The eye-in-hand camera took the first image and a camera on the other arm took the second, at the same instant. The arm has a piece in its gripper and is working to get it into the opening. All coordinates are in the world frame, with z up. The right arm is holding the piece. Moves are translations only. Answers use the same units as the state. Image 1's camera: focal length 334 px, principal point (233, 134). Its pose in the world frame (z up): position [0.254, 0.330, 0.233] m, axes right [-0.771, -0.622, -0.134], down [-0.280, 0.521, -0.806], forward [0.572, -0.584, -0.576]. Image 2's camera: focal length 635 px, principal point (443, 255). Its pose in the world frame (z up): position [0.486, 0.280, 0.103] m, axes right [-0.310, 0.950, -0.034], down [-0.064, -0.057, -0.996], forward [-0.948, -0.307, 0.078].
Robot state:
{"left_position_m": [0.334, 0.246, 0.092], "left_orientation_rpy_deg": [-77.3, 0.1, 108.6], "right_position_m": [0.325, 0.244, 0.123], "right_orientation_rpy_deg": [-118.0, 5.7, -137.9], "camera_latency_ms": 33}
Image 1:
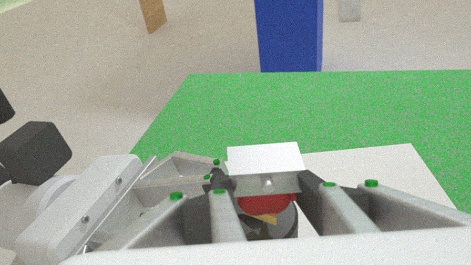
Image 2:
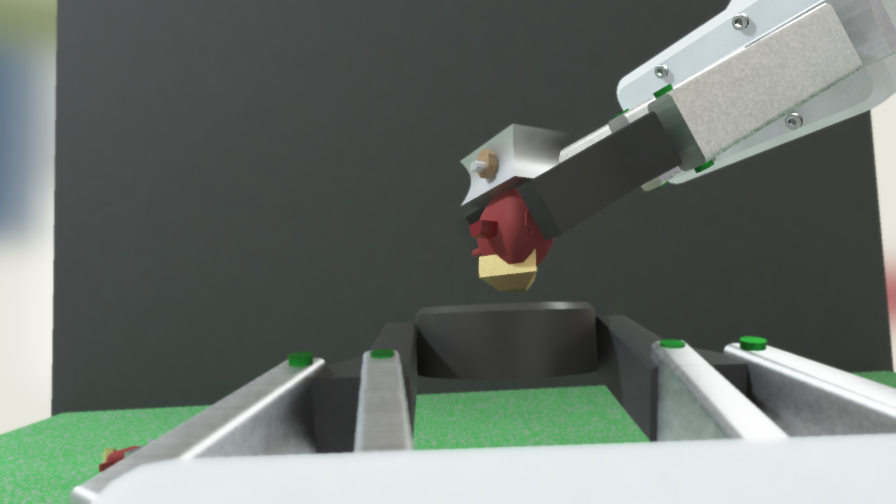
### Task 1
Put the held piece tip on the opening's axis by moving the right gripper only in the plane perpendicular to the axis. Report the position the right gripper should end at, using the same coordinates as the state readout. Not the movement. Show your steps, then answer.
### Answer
Now at [0.325, 0.244, 0.123]
Move by [0.005, 0.001, 0.000]
x: 0.325 + 0.005 = 0.330
y: 0.244 + 0.001 = 0.245
z: 0.123 + 0.000 = 0.123
Answer: [0.330, 0.245, 0.123]
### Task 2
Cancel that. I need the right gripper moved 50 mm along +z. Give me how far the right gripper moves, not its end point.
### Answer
[0.000, 0.000, 0.050]
